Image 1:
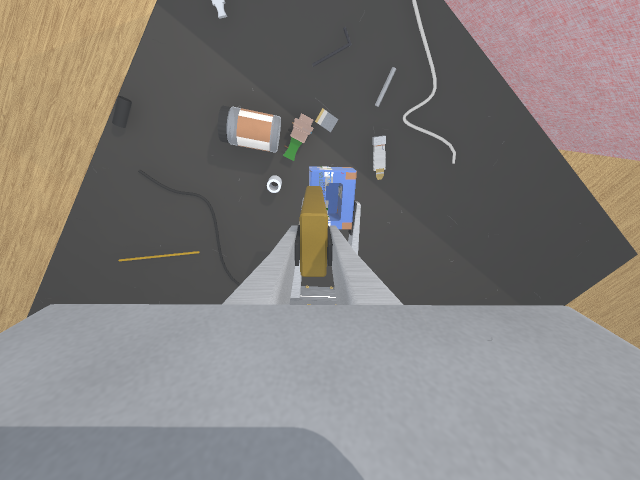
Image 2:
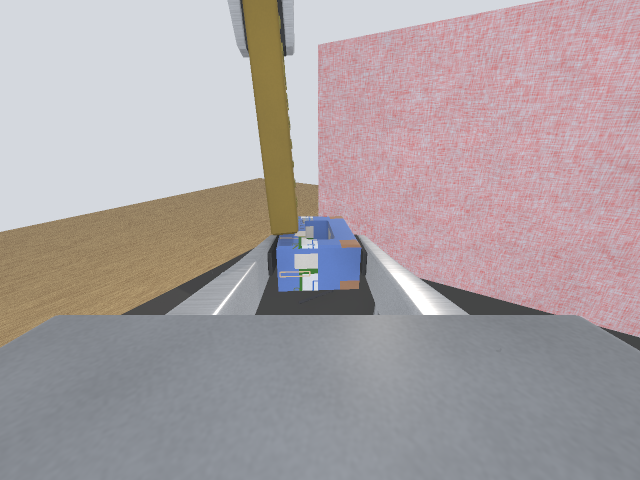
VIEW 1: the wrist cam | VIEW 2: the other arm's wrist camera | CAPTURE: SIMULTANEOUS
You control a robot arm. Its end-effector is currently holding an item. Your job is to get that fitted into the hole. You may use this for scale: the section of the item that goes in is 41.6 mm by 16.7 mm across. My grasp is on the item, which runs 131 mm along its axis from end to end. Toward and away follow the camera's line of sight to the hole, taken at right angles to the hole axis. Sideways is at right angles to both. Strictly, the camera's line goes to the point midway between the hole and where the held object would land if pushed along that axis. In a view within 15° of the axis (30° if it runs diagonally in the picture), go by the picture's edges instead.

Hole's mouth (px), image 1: [333, 202]
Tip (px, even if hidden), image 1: [313, 205]
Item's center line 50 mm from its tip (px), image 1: [313, 215]
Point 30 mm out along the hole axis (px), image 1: [337, 210]
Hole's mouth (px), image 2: [318, 228]
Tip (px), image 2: [286, 227]
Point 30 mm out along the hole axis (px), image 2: [318, 185]
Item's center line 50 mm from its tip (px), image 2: [277, 150]
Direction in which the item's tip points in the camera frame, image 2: [0.07, 0.96, 0.26]
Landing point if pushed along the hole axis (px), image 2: [286, 230]
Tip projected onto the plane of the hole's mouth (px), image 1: [313, 204]
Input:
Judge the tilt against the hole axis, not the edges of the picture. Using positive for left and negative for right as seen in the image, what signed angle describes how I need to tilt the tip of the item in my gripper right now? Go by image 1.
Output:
2°
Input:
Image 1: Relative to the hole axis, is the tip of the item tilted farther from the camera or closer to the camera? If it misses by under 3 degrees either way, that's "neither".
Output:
Farther
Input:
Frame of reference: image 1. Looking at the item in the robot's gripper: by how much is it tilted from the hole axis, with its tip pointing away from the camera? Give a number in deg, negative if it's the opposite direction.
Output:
6
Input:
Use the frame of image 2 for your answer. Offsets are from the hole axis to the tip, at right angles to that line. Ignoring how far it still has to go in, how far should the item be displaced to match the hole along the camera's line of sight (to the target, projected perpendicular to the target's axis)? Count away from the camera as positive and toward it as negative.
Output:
+2.6 mm
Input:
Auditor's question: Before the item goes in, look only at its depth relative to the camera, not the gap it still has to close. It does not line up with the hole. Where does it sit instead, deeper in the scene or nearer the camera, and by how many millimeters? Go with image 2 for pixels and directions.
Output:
Nearer the camera, 2.6 mm
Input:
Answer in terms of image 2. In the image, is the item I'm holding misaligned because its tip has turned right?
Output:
Yes
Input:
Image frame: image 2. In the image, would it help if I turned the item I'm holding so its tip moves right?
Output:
No
